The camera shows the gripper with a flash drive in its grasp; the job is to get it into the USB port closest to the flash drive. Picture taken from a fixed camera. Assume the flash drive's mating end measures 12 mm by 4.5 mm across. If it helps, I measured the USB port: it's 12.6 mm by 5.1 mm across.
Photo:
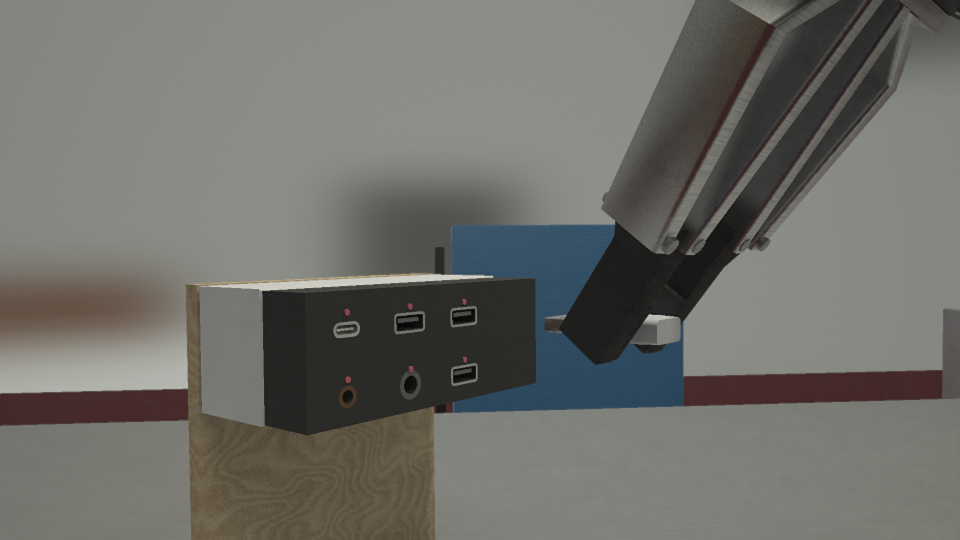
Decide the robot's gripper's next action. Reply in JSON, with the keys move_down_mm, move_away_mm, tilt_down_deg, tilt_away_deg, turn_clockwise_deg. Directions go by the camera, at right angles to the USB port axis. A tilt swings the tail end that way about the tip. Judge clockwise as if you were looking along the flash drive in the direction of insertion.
{"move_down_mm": -0.1, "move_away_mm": -0.1, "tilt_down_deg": 0, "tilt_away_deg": 0, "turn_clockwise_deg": 0}

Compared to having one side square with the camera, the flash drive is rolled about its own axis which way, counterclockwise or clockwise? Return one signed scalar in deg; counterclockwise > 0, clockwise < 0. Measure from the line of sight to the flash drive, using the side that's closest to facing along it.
7
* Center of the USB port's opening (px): (463, 316)
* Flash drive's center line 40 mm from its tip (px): (664, 330)
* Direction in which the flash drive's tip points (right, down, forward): [-0.76, -0.01, 0.65]
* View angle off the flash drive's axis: 55°

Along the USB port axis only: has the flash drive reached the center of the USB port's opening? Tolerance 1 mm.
No
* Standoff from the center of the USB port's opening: 39.8 mm
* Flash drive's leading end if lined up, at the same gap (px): (554, 322)
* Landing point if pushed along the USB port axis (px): (464, 316)
